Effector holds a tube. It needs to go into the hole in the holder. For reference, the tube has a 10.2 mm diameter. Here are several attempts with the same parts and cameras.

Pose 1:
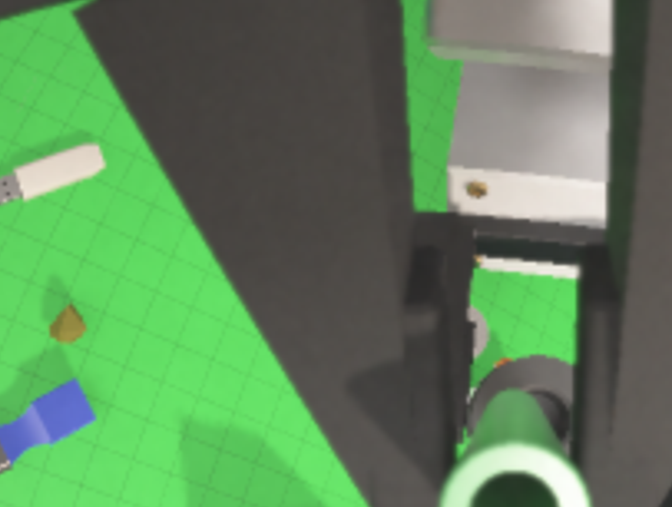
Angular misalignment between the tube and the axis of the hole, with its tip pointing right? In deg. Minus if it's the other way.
2
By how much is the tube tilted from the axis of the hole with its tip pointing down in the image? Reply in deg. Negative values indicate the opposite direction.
-5
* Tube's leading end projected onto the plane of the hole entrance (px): [511, 418]

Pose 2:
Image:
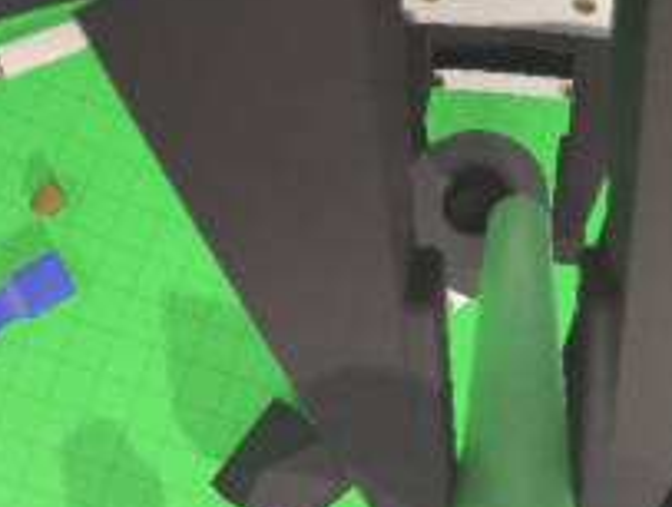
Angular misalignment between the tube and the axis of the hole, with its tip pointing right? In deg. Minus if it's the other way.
1
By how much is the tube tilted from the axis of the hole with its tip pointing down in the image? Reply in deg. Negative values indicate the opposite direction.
-27
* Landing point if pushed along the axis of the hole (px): [518, 227]

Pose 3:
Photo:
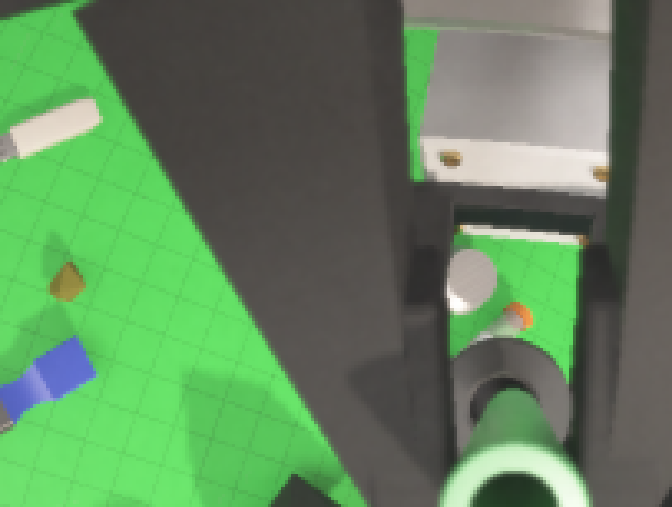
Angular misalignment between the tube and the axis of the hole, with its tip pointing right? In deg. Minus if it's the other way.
0
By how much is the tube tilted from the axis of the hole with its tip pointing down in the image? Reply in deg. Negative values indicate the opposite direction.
0
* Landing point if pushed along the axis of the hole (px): [513, 416]

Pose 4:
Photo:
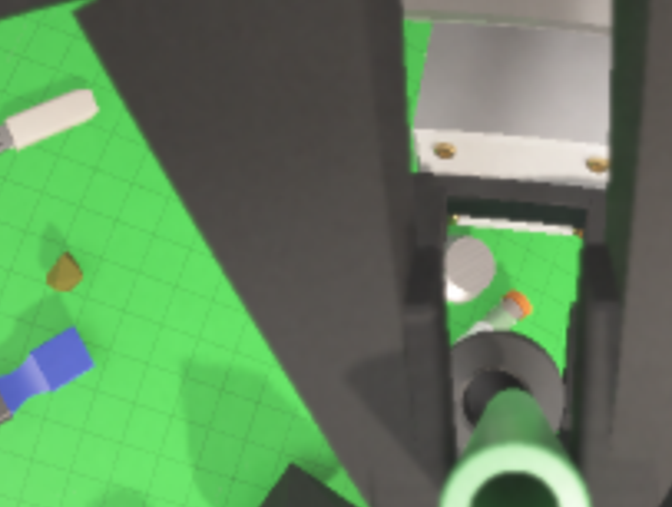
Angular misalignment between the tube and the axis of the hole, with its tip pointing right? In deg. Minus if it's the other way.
0
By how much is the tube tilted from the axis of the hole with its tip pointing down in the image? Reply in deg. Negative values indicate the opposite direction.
1
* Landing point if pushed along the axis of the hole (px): [513, 415]

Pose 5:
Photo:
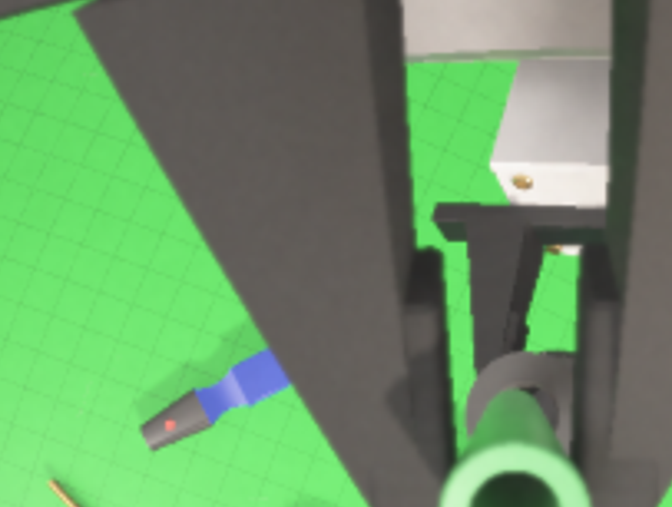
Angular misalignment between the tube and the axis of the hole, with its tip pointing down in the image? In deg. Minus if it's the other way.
-4
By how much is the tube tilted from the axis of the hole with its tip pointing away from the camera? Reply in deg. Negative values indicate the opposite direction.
19
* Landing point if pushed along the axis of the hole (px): [533, 415]

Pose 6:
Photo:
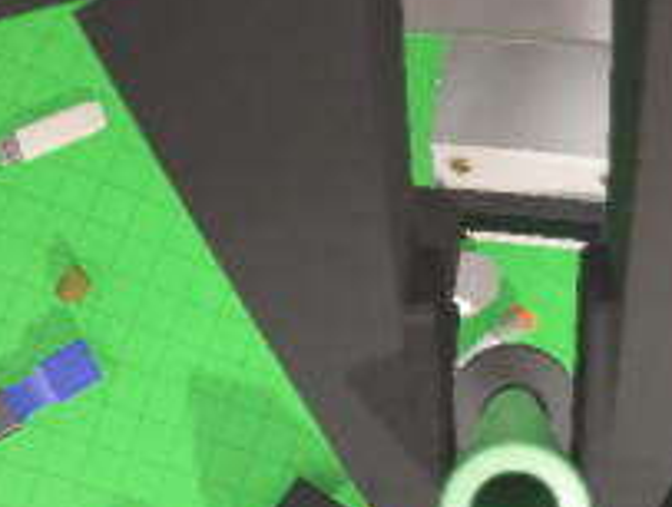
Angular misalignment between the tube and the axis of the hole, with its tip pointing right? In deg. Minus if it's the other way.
0
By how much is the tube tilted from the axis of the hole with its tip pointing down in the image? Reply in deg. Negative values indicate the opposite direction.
0
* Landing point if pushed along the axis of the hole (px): [513, 415]

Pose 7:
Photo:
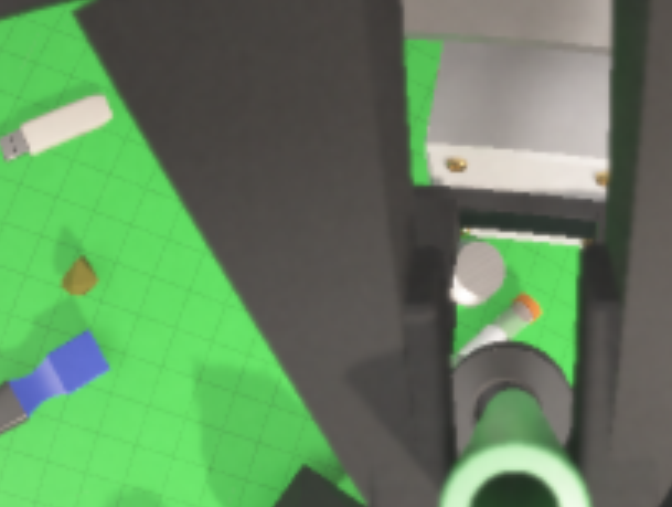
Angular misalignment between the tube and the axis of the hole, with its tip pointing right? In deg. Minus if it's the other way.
-1
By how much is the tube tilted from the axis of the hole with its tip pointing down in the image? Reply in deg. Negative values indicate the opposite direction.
1
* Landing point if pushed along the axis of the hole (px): [513, 413]

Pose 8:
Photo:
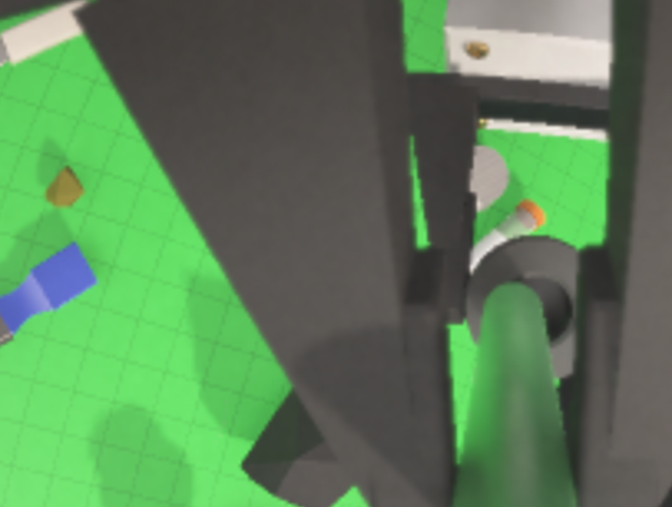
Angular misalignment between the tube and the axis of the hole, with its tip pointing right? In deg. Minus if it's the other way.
0
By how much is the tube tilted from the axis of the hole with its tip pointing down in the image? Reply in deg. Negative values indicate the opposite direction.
-8
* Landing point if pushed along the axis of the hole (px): [512, 311]
